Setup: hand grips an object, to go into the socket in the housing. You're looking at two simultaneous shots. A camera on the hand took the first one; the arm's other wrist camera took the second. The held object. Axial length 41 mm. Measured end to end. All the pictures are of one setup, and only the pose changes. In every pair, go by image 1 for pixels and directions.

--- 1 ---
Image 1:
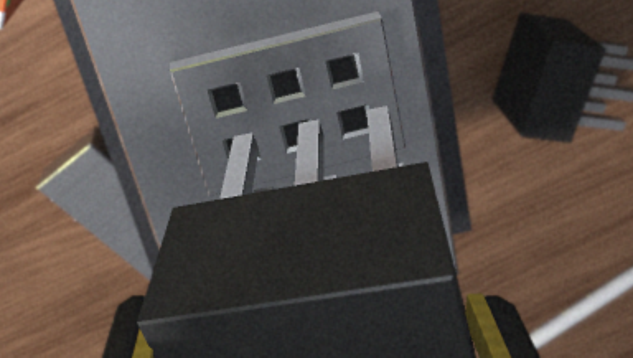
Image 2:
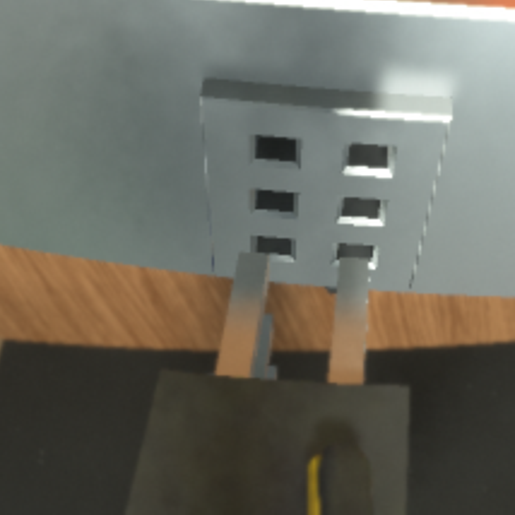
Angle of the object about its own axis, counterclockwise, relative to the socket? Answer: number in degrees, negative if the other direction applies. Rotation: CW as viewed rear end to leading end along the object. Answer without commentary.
4
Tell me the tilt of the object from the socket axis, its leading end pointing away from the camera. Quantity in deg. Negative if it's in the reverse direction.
0
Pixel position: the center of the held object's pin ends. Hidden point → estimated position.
[320, 157]
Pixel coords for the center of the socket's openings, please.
[292, 111]
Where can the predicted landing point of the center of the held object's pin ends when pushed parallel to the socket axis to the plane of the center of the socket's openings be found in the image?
[306, 107]

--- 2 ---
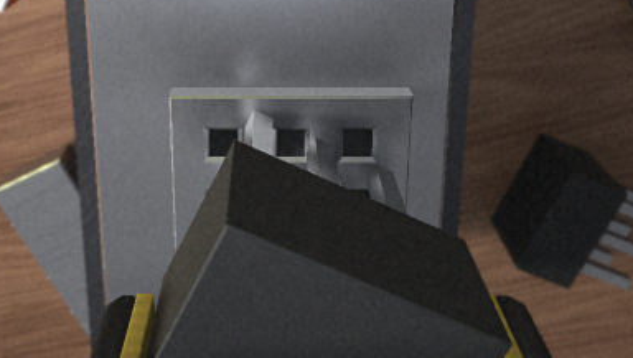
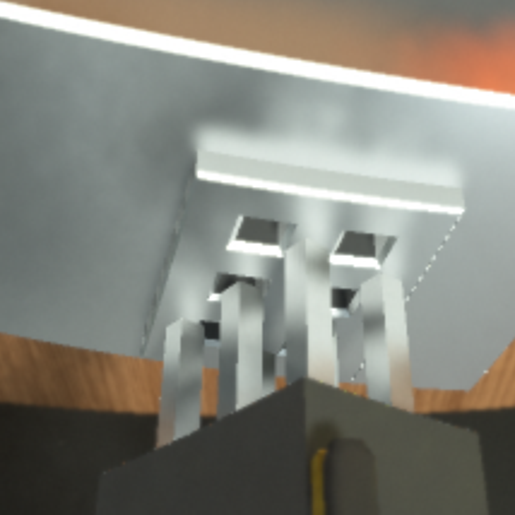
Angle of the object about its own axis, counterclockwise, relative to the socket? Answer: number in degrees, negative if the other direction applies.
-26
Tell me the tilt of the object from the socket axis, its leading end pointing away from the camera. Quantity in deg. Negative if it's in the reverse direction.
0
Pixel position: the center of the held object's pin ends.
[304, 176]
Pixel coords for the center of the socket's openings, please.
[290, 175]
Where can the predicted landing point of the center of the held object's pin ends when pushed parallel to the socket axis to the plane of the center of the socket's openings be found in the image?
[304, 176]
